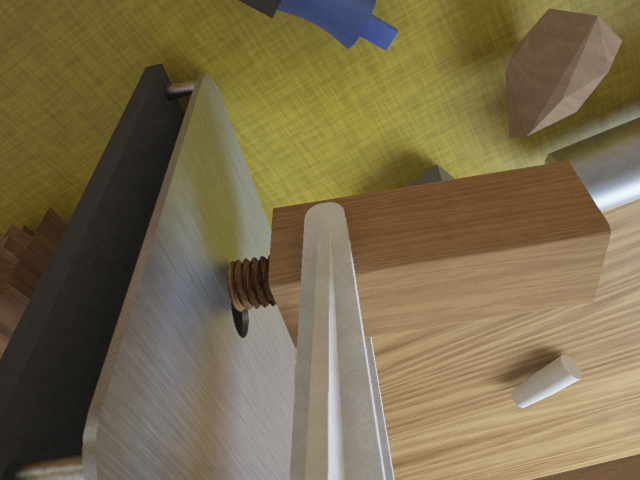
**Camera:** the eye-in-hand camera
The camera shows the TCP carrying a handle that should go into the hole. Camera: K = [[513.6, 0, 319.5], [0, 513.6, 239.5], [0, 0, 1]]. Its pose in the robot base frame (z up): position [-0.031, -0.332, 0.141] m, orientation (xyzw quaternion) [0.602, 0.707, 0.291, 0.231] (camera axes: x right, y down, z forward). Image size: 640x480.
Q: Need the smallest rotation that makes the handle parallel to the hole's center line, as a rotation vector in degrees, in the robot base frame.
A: [0, 0, 0]

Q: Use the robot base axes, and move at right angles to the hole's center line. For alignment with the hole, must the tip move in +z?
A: Yes

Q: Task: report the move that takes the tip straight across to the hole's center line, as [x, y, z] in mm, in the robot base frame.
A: [6.4, 2.5, 4.1]

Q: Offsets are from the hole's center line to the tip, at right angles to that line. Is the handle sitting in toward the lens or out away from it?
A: in

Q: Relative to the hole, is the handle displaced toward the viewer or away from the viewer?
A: Toward the viewer

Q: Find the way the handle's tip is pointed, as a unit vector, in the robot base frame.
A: [0.37, -0.93, 0.00]

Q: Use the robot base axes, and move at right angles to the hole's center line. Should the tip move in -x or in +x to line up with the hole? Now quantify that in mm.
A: 6.4 mm +x

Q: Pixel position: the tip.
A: (235, 286)

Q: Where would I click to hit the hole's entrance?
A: (240, 310)

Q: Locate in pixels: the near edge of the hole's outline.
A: (231, 312)

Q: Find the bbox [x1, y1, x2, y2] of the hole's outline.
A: [231, 283, 248, 338]

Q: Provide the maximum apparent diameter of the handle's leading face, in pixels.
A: 47

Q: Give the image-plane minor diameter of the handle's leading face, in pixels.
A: 14

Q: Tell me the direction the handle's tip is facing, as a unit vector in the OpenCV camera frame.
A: [-0.98, 0.16, 0.12]

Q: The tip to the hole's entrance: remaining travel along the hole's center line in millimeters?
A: 0.1 mm

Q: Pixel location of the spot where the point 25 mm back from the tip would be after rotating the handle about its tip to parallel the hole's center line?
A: (314, 273)

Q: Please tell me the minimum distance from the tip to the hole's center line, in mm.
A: 8.0
